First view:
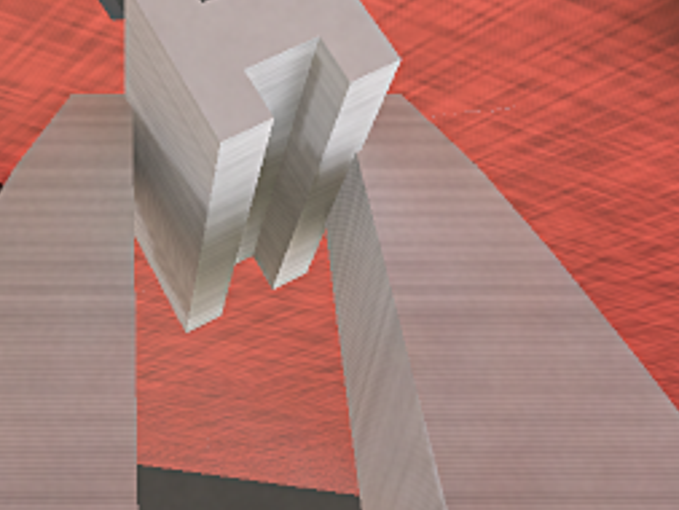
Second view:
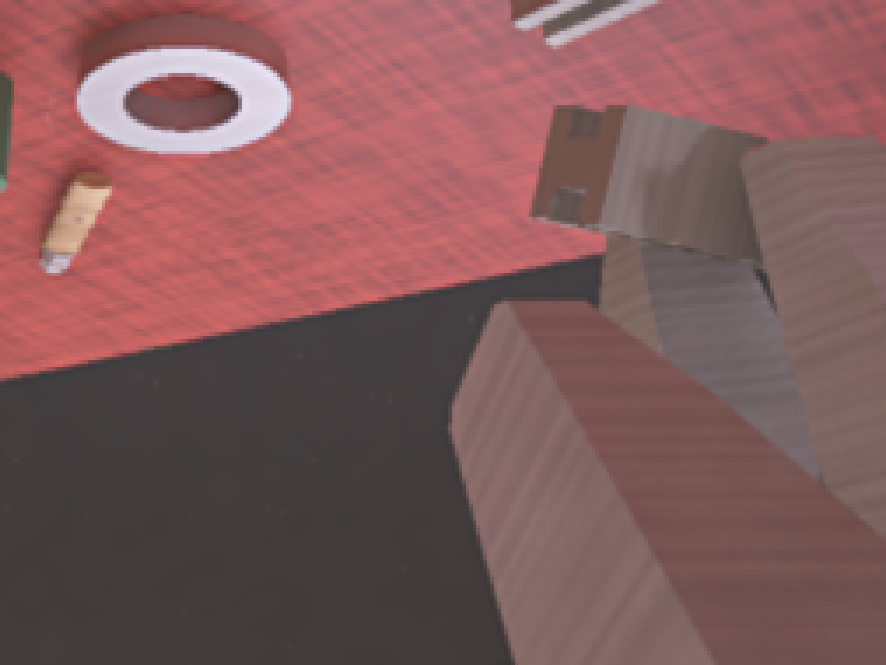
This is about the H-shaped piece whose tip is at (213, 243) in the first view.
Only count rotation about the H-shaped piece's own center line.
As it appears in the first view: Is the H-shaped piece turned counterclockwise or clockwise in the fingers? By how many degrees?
26° counterclockwise

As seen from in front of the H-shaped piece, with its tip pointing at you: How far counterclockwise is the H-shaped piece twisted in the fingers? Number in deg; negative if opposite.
-26
